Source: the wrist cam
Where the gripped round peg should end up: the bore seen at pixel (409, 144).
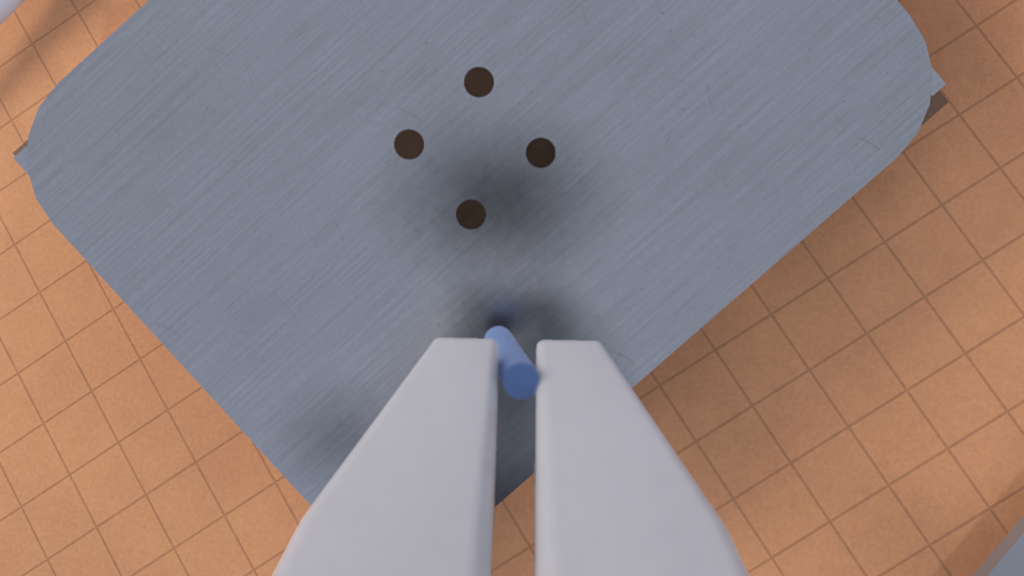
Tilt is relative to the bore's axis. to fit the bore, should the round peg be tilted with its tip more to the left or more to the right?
right
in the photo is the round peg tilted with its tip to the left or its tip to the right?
left
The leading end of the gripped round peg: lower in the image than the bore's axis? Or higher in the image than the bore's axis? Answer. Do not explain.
Lower
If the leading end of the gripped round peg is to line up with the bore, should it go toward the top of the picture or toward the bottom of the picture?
Up
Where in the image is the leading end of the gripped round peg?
(498, 340)
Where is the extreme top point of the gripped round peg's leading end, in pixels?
(498, 326)
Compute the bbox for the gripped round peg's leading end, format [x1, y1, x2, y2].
[484, 326, 512, 354]
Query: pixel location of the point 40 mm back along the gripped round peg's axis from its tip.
(521, 380)
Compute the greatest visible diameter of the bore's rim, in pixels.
30 px
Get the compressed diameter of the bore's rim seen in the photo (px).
30 px
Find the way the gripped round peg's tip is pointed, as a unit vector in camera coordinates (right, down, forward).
[-0.08, -0.08, 0.99]
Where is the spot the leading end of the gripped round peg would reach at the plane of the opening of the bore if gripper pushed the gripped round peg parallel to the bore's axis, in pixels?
(498, 332)
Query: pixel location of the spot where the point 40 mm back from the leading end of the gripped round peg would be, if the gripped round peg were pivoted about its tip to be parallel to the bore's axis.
(498, 381)
